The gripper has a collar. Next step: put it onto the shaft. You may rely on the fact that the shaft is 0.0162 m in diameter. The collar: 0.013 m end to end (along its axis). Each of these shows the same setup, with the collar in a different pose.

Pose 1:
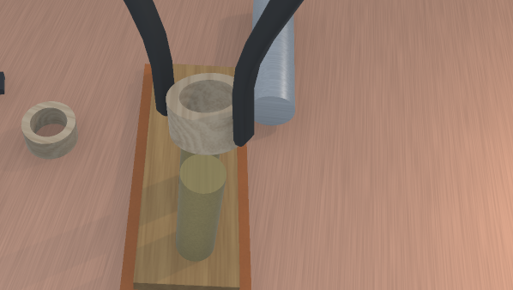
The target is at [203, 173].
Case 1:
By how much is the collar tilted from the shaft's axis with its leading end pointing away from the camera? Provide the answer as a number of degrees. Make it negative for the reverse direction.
-15
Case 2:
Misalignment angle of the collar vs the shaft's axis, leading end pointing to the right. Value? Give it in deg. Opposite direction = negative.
8
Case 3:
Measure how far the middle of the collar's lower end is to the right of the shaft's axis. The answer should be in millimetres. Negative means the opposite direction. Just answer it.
0.4

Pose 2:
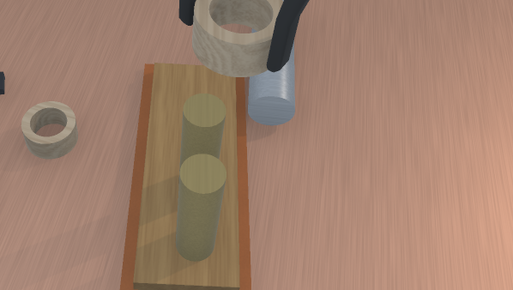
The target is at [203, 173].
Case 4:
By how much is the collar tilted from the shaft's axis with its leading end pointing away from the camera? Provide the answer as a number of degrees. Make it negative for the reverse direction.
0
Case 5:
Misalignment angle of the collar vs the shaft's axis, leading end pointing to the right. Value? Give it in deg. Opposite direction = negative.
0
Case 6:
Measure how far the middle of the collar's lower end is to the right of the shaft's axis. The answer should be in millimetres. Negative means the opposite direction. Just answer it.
4.9

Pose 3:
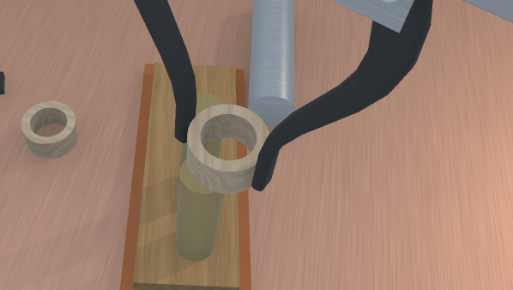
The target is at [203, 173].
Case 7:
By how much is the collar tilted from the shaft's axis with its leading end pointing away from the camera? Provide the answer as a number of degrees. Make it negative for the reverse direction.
1
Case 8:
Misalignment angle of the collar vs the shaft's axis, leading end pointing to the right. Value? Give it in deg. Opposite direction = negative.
2
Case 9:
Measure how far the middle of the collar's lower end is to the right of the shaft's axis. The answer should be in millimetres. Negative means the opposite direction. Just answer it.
6.9
